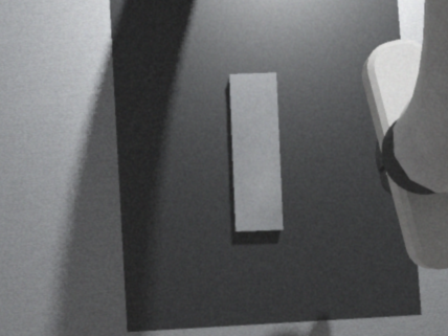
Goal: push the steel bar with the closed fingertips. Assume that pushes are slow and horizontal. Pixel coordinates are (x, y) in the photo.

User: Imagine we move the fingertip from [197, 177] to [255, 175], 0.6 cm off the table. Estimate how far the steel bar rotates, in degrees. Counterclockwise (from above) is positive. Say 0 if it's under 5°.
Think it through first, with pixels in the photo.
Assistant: In the photo, it goes mostly right.
The center of mass is at [255, 152].
The push's line passes below the center of mass.
Pushing right, below the center of mass, turns it counterclockwise.
Answer: 19
